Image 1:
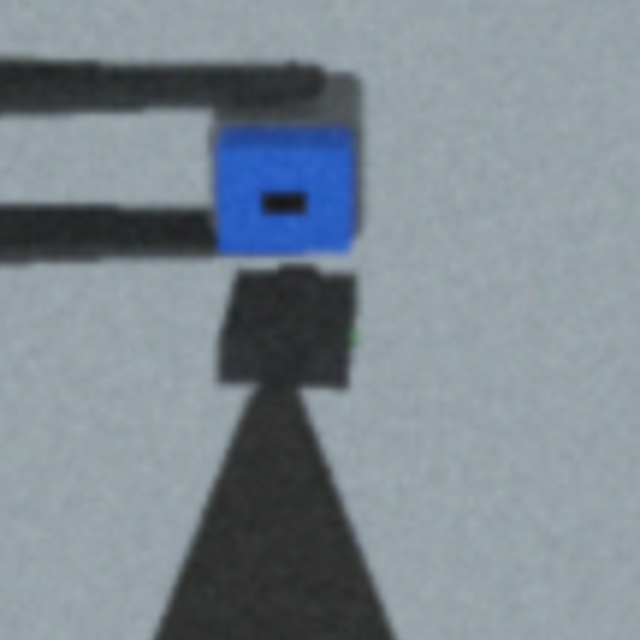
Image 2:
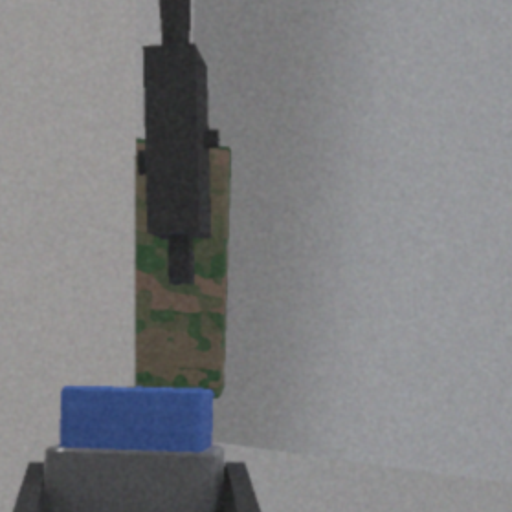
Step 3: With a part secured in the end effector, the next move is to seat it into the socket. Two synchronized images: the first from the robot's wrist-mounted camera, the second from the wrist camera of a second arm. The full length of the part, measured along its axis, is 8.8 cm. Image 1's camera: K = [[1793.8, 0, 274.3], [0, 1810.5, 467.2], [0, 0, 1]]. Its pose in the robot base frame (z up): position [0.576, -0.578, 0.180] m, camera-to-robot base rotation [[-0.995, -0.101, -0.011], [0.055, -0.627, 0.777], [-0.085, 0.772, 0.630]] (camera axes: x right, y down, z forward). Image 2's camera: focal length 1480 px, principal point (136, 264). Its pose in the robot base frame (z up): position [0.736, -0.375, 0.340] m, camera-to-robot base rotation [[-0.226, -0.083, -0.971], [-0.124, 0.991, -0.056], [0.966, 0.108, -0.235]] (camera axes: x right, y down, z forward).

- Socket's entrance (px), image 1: (284, 203)
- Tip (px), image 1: (300, 272)
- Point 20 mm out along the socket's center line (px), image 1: (278, 273)
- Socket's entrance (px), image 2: (140, 387)
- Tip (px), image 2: (181, 284)
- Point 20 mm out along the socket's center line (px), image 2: (145, 209)
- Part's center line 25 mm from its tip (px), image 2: (176, 65)
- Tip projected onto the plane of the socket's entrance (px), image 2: (178, 388)
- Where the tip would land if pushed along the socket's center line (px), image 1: (303, 231)
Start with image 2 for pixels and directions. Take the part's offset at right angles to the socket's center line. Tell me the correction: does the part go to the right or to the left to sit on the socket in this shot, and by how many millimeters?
To the left, 4.3 millimeters
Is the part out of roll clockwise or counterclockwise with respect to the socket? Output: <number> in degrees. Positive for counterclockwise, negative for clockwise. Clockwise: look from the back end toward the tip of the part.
-1
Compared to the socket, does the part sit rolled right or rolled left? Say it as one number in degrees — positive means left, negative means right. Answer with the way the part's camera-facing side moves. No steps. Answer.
1
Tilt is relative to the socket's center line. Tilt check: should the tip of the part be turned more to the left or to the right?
left
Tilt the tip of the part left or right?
Left
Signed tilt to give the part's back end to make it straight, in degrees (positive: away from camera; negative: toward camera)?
+2°
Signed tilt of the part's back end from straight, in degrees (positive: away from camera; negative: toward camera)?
-2°
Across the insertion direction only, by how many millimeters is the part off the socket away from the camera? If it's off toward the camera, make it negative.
+2.0 mm
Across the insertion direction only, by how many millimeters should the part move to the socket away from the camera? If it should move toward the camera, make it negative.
-2.0 mm
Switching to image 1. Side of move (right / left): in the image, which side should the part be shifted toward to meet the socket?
Left
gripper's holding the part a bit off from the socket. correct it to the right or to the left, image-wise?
to the left
